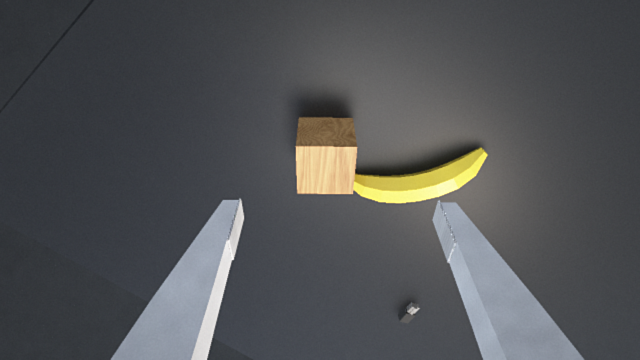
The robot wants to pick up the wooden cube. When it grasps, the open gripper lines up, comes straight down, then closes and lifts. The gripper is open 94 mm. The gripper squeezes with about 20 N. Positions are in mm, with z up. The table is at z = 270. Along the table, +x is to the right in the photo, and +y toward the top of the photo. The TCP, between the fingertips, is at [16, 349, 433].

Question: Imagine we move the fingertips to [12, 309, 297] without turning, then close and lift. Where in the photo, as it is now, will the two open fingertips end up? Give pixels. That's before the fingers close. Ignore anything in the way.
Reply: [272, 136] and [381, 138]

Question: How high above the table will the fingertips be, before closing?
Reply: 27 mm

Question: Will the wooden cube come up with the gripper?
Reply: Yes.
